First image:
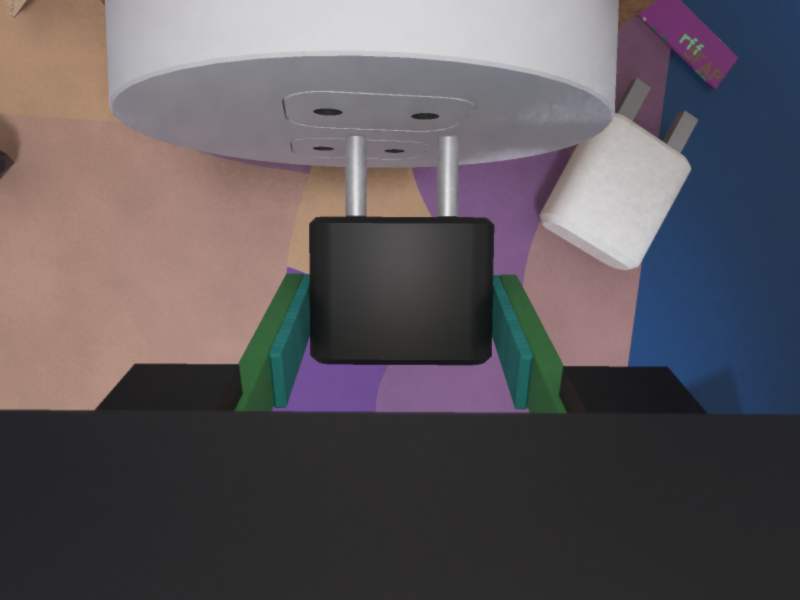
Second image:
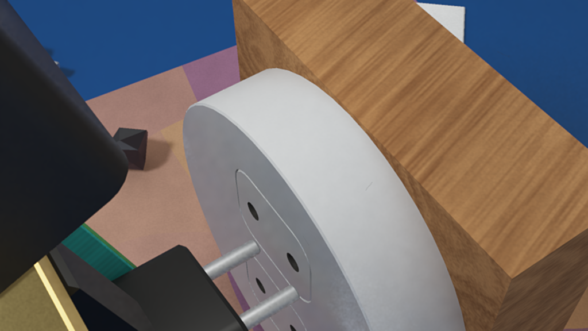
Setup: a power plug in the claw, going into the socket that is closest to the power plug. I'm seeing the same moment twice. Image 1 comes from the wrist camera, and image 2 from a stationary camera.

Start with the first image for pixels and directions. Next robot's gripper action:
Roll the power plug 9 deg clockwise, as seen from its rear end. Move the power plug 5.0 mm left and 5.9 mm to the near side. Then slide it straight in.
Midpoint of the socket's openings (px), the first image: (377, 114)
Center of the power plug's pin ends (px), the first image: (402, 135)
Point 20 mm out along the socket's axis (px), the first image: (377, 218)
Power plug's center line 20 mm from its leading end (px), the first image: (401, 233)
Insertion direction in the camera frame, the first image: [0.01, -1.00, -0.09]
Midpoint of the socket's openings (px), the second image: (272, 236)
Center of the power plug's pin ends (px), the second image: (275, 267)
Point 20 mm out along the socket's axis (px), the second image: (205, 274)
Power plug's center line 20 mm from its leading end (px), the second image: (208, 306)
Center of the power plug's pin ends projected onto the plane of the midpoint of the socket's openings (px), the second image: (285, 262)
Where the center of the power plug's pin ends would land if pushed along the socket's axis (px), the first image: (402, 121)
